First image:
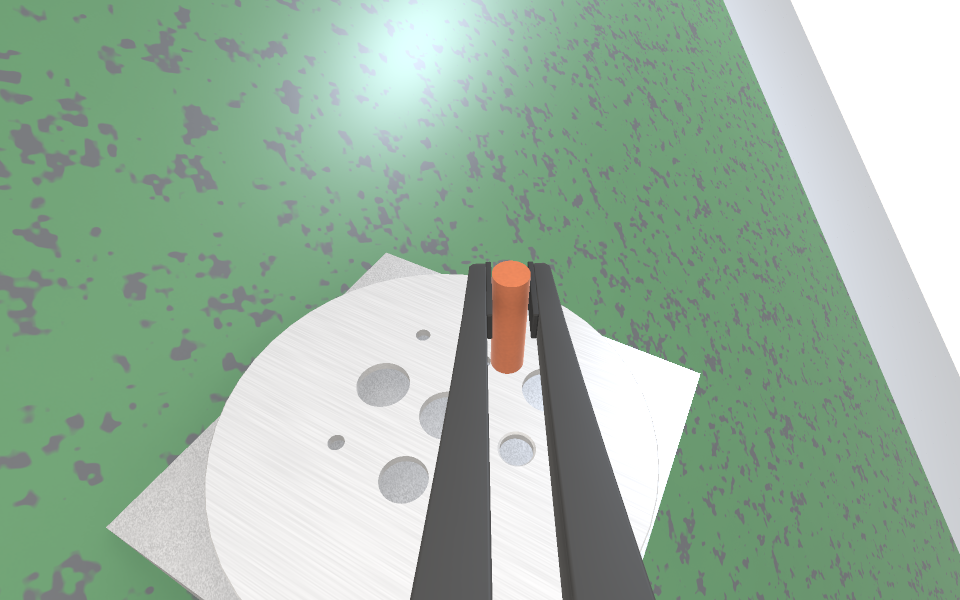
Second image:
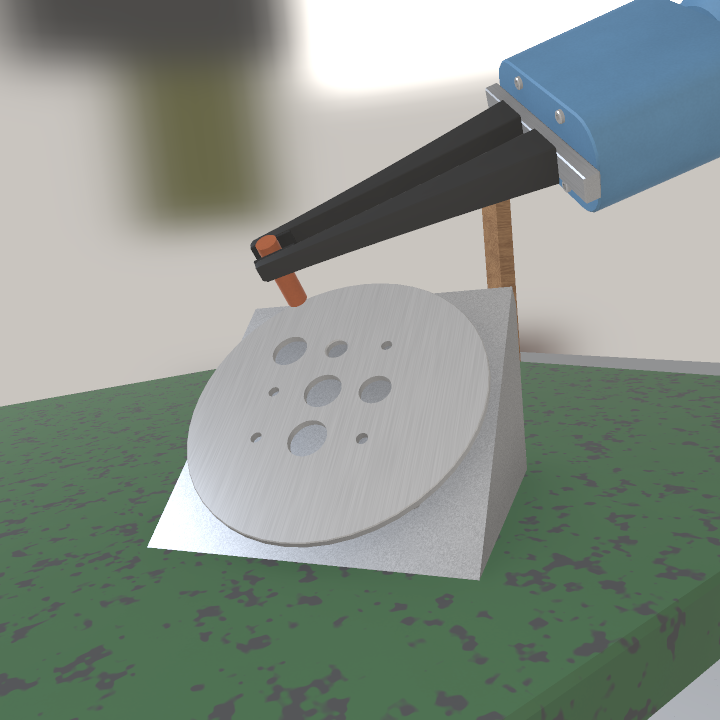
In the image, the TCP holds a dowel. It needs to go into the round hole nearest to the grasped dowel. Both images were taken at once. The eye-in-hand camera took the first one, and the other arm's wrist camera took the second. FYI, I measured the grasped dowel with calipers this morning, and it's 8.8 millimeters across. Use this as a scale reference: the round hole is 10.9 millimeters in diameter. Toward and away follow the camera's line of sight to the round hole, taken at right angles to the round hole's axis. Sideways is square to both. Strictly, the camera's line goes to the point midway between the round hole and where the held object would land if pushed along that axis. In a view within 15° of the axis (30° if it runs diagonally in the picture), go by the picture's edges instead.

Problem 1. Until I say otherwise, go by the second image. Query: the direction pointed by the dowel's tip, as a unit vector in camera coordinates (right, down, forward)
[0.32, 0.63, 0.71]
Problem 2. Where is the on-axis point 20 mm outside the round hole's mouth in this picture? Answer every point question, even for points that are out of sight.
(321, 319)
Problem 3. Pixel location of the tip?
(297, 299)
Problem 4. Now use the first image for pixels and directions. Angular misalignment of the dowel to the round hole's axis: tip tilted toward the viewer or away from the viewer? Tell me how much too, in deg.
0°
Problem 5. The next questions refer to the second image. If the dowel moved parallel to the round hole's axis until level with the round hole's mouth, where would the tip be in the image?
(330, 358)
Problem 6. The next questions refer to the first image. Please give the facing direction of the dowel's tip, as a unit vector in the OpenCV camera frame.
[0.01, 0.70, 0.72]
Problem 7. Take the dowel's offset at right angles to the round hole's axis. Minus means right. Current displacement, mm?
5.4 mm
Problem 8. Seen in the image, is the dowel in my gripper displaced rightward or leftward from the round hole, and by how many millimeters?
Leftward, 5.4 mm
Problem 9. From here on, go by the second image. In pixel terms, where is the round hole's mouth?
(336, 348)
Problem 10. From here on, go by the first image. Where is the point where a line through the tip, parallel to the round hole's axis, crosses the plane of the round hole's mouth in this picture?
(500, 435)
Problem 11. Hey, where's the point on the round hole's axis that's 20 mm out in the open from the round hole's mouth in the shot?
(521, 413)
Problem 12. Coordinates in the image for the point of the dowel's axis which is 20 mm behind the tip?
(509, 309)
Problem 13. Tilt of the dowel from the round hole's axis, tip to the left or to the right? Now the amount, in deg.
1° right
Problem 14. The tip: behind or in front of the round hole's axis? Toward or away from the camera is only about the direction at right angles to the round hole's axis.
Behind
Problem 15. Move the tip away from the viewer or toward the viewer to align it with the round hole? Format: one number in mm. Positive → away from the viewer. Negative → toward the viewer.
-3.8
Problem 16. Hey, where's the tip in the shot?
(506, 360)
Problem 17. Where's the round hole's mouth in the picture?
(516, 448)
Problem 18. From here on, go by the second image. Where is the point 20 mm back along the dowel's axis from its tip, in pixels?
(278, 265)
